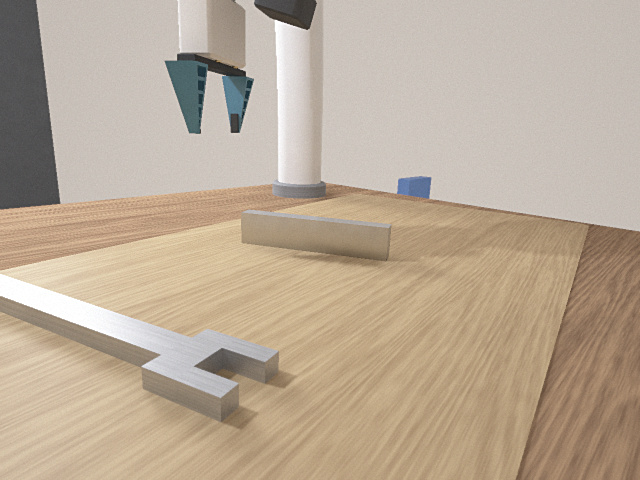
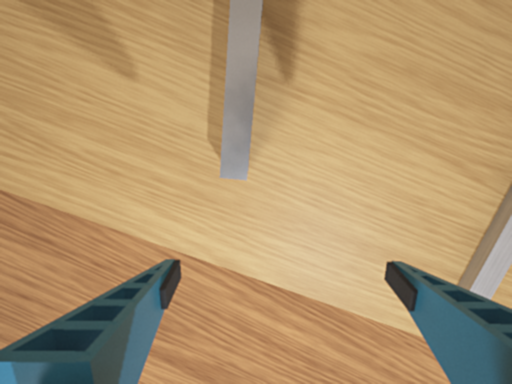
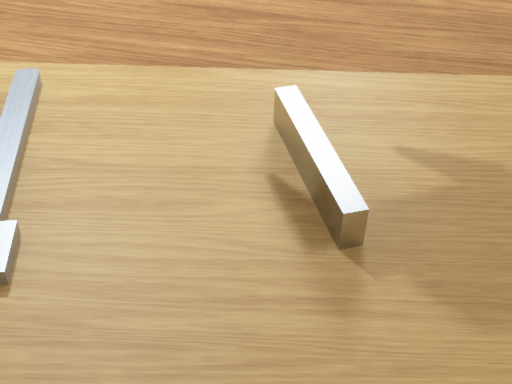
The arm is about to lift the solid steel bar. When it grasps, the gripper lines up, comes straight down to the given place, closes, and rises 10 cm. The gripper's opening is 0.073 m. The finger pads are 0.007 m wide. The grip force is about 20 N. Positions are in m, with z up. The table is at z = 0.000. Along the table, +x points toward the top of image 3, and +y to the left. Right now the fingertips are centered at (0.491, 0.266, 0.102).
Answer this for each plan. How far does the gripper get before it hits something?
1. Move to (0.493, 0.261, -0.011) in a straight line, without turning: About 0.103 m
